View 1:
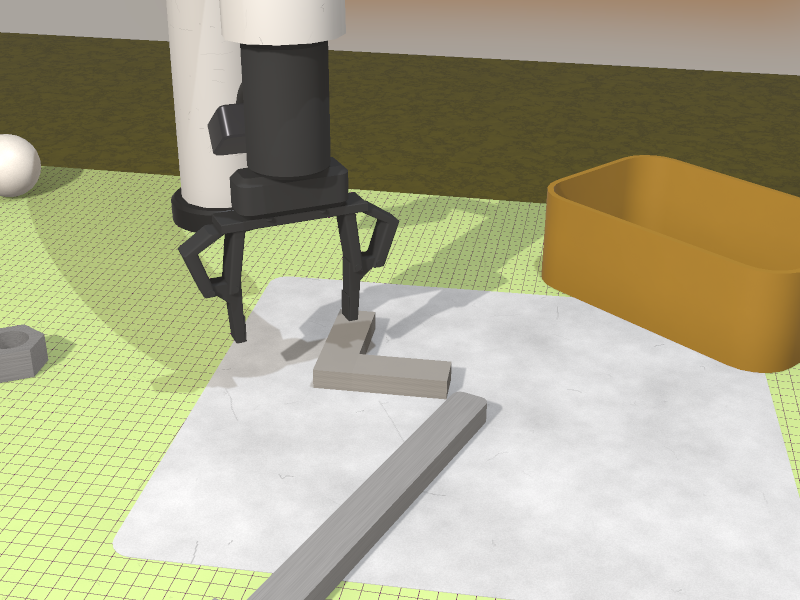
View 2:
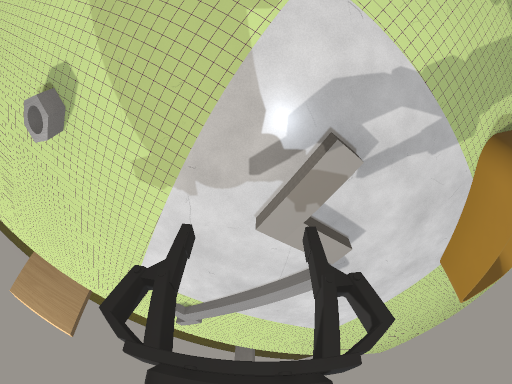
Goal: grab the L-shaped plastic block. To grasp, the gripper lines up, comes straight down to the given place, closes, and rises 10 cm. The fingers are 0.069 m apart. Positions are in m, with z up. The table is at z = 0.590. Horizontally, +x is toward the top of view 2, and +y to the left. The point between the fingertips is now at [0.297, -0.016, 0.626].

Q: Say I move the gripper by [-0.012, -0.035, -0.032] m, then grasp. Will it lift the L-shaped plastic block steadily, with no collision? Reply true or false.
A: true
